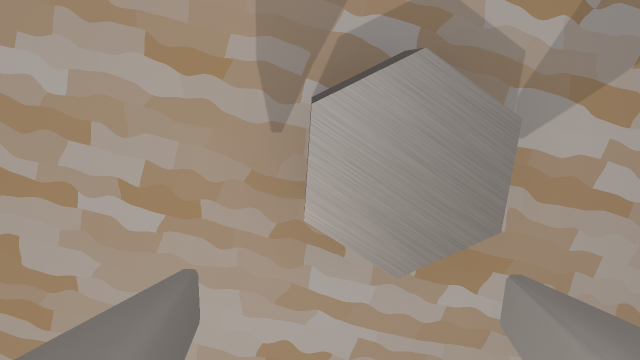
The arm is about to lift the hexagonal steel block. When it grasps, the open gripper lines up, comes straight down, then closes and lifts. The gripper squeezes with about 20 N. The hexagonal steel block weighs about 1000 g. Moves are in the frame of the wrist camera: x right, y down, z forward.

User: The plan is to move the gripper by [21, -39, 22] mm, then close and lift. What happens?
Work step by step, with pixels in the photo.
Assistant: Open fingertips: [282, 158] and [539, 164]
Their height above the table: 35 mm
Way in: clear.
Between the pads: nothing. They close 3 mm short of it.
Answer: The fingers miss it, and close on air.
